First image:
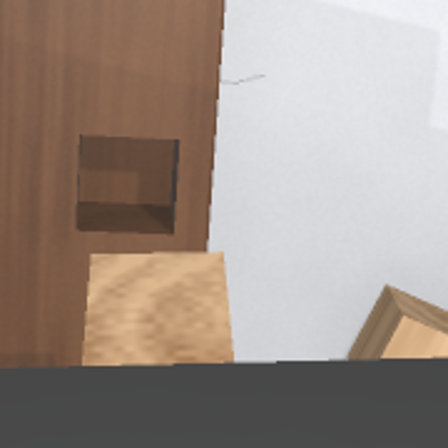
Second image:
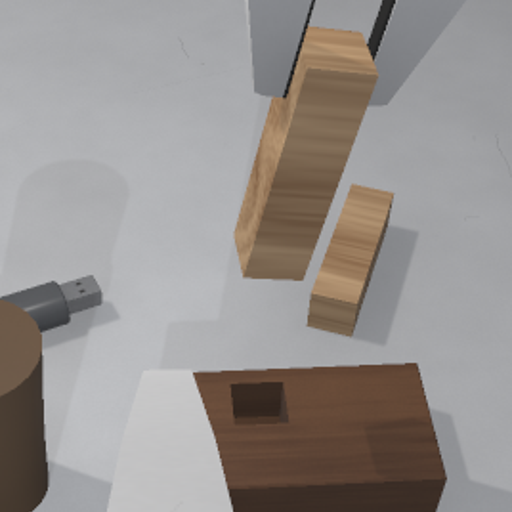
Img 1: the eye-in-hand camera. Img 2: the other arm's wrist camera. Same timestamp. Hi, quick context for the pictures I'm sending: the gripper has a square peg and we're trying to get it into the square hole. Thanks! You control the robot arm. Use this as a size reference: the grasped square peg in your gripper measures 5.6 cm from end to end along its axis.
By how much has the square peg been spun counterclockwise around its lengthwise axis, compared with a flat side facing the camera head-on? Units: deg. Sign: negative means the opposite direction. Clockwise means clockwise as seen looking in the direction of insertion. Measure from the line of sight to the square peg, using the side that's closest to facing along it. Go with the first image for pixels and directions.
1
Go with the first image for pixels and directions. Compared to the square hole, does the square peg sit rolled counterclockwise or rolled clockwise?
Counterclockwise
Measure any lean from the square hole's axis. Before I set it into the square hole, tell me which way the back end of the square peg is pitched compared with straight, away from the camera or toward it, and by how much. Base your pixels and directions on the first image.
Away from the camera by 10°
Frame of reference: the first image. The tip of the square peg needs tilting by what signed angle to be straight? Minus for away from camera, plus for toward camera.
-10°
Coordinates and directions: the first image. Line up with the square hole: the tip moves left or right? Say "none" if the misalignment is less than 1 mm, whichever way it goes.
Left
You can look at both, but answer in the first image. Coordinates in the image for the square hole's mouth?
[127, 185]
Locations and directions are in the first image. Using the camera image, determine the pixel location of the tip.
[158, 309]
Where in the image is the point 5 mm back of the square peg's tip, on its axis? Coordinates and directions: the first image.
[158, 333]
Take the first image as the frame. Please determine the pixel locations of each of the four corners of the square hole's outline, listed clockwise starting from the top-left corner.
[79, 134], [180, 140], [174, 234], [75, 230]
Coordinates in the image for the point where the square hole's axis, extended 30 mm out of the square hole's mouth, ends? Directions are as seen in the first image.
[129, 249]
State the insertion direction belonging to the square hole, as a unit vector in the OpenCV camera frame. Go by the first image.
[-0.09, -0.29, 0.95]
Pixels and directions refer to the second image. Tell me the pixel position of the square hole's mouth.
[259, 403]
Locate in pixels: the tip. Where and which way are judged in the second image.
[267, 257]
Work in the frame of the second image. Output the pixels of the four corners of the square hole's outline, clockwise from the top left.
[230, 383], [283, 381], [289, 423], [234, 425]
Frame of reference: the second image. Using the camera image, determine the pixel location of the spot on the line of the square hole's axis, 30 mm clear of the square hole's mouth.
[265, 328]
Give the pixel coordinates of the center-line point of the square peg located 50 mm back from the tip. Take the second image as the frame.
[326, 77]
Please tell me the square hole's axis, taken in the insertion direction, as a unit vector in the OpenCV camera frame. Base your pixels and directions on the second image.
[-0.03, 0.62, 0.78]
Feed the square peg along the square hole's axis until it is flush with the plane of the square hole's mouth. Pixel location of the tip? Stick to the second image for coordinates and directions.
[257, 394]
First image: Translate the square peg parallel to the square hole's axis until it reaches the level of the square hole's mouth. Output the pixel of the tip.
[148, 185]
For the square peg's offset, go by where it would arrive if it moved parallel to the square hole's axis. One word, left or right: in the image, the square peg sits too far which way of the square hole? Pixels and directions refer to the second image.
left
